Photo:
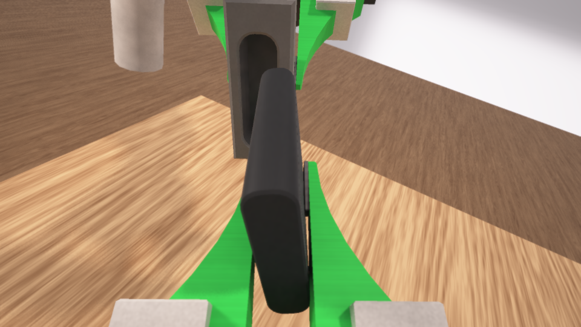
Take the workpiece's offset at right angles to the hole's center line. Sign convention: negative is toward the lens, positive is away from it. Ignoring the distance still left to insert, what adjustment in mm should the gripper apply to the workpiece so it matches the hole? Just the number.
-0.8

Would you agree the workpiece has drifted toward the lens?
No

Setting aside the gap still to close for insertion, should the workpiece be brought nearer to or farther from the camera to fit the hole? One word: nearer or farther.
nearer

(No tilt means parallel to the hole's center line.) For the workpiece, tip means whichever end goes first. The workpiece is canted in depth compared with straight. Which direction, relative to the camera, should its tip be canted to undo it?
Away from the camera

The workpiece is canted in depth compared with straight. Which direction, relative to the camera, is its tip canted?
Toward the camera

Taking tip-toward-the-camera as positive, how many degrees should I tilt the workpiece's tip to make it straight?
-6.7 degrees

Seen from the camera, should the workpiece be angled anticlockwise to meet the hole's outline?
No

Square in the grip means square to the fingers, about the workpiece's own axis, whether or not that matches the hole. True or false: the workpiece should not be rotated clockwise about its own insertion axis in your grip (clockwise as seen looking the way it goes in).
False

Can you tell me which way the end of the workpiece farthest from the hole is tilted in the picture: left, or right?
Right

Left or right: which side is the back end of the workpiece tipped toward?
Right

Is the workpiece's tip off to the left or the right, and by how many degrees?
The left, 4.8°

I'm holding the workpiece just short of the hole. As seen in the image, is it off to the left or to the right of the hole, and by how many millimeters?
To the right, 11.2 mm

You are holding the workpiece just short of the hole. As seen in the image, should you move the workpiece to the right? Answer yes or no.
No
